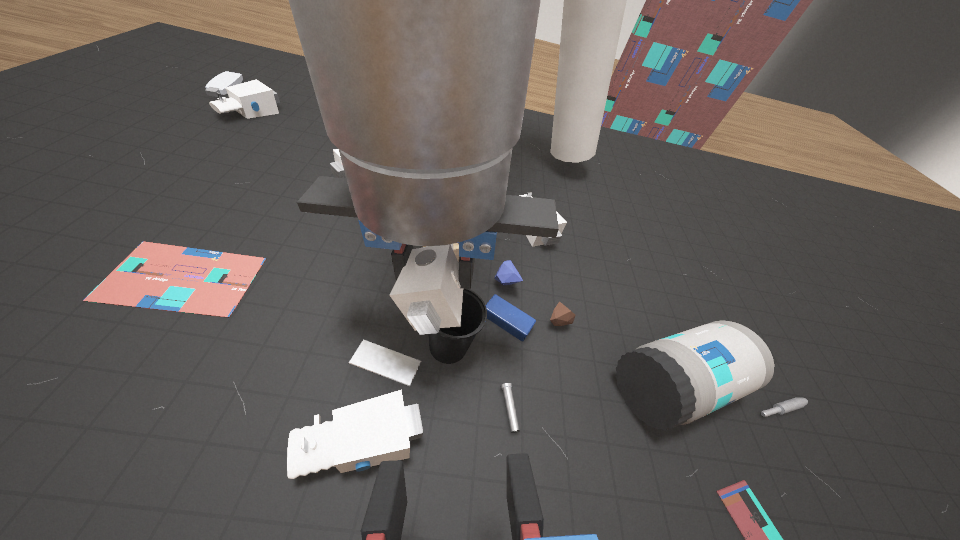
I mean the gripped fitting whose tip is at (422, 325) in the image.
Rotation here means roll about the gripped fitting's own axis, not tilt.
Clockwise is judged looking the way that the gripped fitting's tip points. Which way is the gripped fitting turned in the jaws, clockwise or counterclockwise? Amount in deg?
19° clockwise
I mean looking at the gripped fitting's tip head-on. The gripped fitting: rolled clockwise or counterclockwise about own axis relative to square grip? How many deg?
19° counterclockwise
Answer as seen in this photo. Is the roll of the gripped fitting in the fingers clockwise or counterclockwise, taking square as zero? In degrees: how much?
19° counterclockwise
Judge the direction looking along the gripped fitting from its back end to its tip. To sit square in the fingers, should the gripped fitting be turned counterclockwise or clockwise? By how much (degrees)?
19° counterclockwise
